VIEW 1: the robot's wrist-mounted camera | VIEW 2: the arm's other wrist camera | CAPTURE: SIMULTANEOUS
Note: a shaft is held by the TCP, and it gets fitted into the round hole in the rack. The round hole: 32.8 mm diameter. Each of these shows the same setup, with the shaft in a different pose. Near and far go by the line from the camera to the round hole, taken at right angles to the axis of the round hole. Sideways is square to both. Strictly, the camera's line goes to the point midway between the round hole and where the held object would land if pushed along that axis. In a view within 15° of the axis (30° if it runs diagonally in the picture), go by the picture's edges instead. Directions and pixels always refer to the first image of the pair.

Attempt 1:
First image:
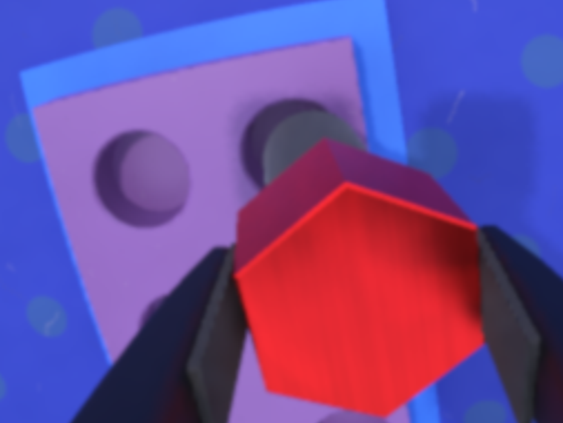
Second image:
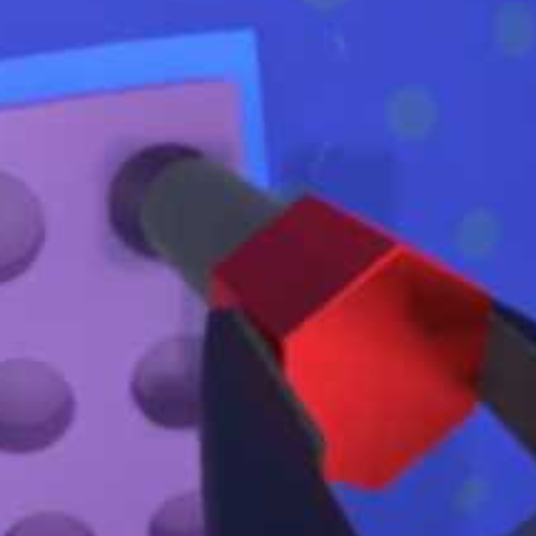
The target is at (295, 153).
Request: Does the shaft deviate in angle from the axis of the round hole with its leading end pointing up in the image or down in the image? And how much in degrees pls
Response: 1 deg up

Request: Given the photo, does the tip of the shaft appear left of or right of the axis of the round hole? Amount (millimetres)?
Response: 5.9 mm right

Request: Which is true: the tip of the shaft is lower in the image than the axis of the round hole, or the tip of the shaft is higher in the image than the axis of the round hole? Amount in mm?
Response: 0.5 mm lower

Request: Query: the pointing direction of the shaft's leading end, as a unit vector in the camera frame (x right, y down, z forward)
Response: [-0.17, -0.44, 0.88]

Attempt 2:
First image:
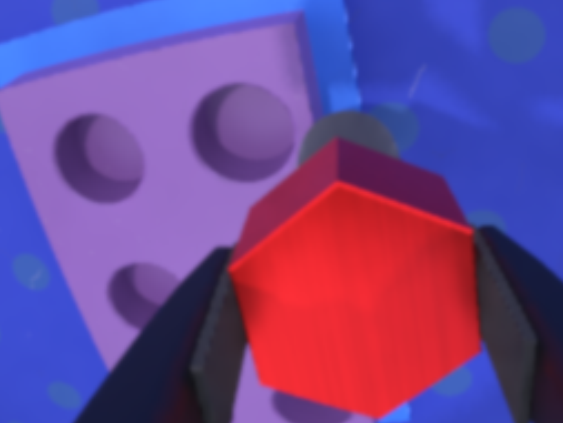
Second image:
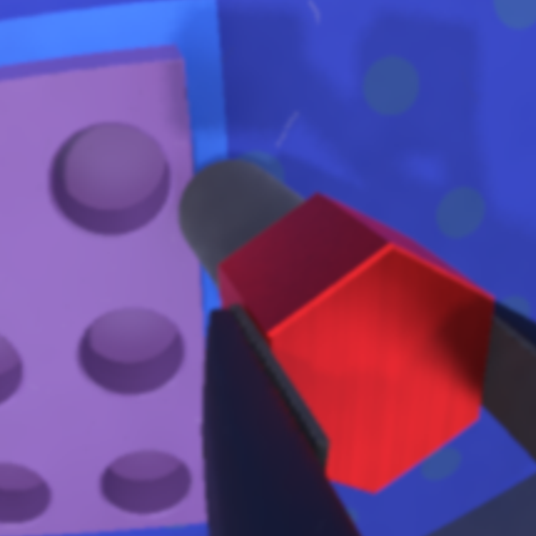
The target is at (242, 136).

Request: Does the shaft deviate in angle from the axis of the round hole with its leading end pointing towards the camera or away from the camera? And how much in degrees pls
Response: 10 deg away

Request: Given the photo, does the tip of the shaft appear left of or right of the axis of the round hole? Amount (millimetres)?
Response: 32.7 mm right

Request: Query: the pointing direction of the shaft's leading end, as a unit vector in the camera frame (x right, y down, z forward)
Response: [-0.05, -0.44, 0.90]
